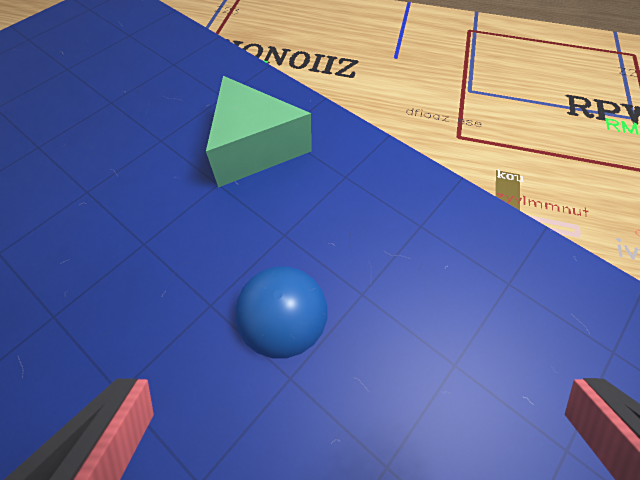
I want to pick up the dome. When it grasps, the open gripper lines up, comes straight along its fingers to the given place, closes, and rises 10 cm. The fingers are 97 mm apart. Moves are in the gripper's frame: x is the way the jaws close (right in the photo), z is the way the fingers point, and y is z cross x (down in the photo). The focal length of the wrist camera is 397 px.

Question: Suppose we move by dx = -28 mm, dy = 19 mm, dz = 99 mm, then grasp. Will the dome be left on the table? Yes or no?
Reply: Yes

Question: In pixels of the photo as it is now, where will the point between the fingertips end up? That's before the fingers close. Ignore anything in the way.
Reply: (279, 283)

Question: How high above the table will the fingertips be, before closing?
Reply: 19 mm

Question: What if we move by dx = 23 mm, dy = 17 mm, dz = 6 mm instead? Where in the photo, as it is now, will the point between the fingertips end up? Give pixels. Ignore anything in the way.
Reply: (441, 433)

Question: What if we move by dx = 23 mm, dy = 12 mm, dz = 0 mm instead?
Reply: (452, 435)

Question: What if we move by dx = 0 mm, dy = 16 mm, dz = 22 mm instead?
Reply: (350, 388)

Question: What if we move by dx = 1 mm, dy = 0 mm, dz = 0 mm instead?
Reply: (364, 396)

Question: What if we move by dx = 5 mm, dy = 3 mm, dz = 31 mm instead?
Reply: (365, 335)

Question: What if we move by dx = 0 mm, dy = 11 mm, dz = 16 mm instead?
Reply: (352, 388)

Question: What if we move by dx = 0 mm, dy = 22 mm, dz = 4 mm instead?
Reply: (355, 454)
